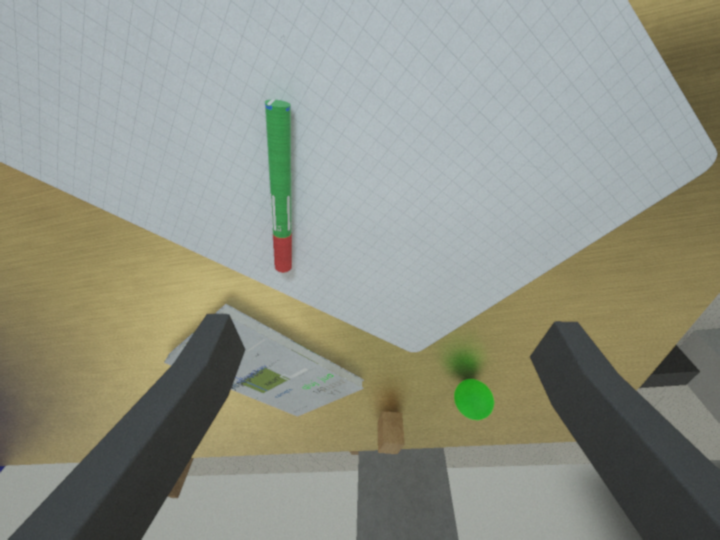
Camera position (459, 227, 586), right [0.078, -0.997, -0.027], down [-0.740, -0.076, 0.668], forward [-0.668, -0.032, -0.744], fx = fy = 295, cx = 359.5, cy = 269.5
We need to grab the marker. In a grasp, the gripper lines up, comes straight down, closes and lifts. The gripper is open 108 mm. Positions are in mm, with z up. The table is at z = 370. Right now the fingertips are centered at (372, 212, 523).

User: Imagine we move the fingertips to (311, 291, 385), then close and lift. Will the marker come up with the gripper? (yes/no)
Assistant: no
